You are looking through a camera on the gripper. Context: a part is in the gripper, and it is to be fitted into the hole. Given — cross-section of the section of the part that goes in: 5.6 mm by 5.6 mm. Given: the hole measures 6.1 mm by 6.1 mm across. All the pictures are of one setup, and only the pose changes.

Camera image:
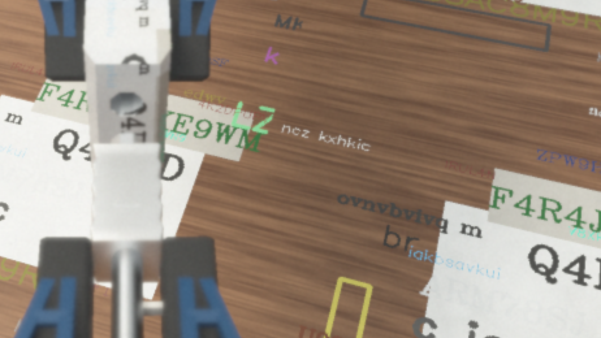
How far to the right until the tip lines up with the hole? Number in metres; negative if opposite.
0.0000

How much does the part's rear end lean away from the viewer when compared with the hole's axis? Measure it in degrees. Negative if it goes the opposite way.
0

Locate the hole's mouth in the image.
(126, 104)

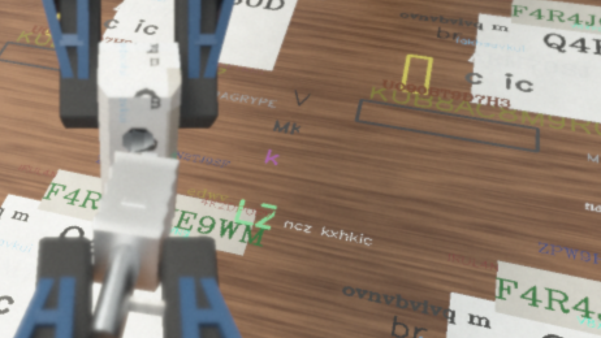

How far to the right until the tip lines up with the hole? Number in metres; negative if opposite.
-0.0023

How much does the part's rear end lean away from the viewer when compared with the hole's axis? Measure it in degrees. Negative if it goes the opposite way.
-1

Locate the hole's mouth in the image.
(138, 140)

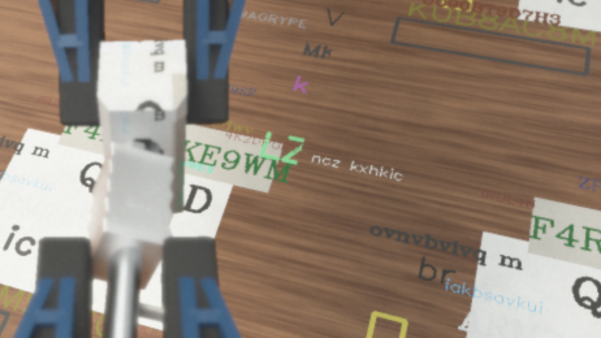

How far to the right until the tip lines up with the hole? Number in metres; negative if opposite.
0.0017

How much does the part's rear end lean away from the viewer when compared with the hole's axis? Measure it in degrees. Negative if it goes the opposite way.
-3

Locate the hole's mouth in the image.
(142, 150)

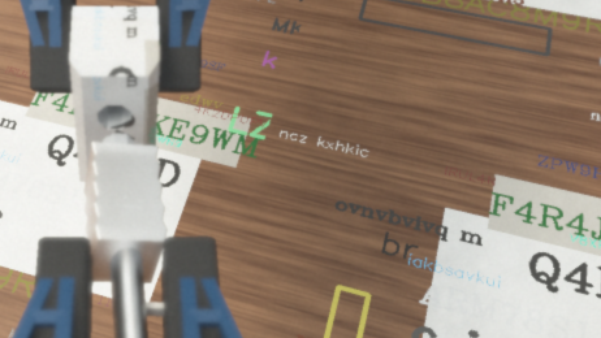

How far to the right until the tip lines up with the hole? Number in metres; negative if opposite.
-0.0007

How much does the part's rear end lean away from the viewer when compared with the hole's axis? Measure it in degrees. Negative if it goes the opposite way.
0

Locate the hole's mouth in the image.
(114, 117)

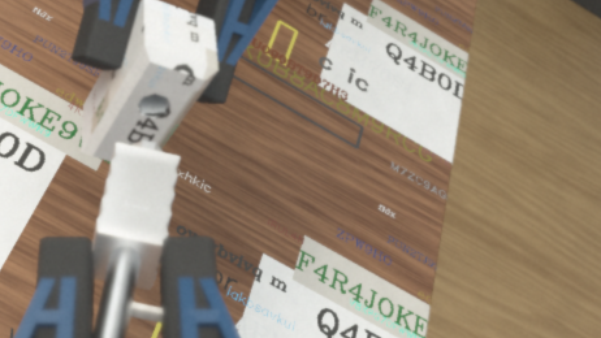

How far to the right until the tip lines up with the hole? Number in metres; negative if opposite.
0.0016

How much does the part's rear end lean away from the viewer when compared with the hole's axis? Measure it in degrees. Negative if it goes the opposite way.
-5

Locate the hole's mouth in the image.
(154, 106)

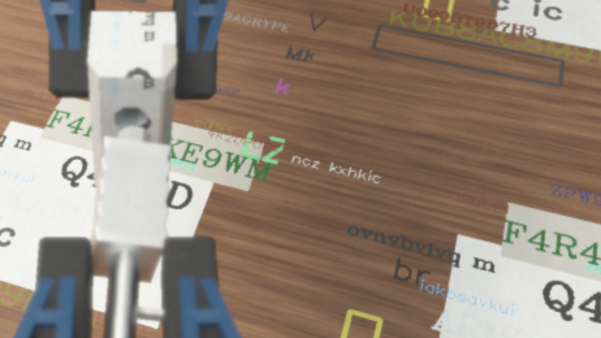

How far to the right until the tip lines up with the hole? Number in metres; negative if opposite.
-0.0008

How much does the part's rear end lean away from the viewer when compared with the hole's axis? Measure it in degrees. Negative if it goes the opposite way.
7

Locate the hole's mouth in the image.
(130, 119)

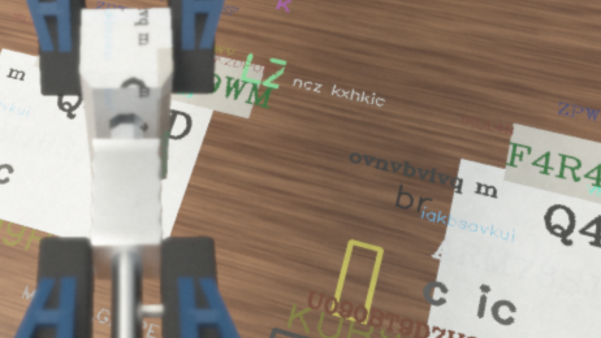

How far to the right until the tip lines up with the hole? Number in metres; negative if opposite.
-0.0001

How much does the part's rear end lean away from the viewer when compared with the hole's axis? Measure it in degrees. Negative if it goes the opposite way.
0

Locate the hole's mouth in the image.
(126, 124)

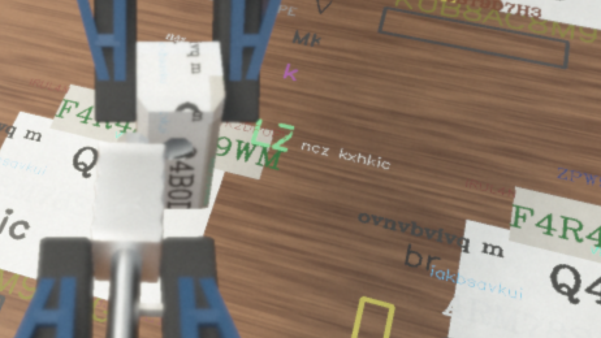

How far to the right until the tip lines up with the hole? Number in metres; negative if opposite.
0.0080

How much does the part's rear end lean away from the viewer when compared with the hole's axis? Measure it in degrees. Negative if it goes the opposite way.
1

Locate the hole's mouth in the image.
(177, 149)
